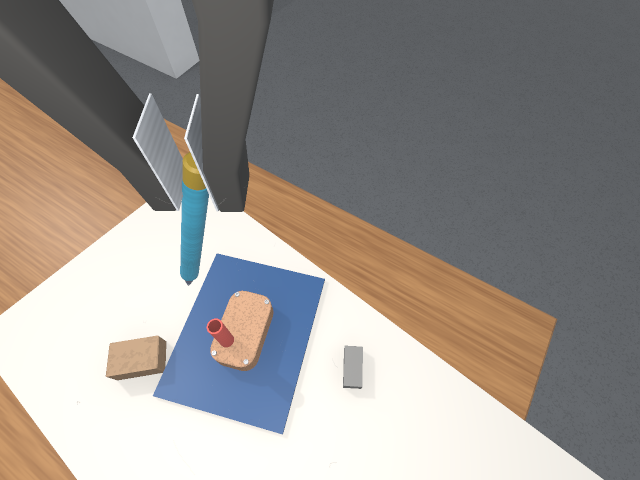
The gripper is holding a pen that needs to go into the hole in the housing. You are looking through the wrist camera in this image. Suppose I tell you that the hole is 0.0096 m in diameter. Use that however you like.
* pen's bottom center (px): [188, 285]
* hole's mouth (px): [214, 326]
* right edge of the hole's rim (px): [220, 326]
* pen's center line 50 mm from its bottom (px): [191, 244]
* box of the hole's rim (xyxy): [208, 319, 220, 332]
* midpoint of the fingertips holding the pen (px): [202, 191]
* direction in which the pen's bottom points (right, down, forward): [-0.33, 0.46, 0.82]
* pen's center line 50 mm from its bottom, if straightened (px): [152, 240]
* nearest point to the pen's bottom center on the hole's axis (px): [177, 283]
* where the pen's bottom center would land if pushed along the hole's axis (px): [223, 327]
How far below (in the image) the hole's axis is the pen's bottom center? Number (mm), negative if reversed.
1.0
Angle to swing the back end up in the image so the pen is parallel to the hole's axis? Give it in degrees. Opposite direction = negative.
0
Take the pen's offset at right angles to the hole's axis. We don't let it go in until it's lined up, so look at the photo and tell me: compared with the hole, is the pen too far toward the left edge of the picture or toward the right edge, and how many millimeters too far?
Toward the right edge, 6.5 mm
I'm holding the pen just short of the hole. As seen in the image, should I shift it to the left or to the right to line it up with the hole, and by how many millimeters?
To the left, 6.5 mm
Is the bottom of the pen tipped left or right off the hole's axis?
left
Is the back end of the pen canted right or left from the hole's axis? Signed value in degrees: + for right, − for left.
19
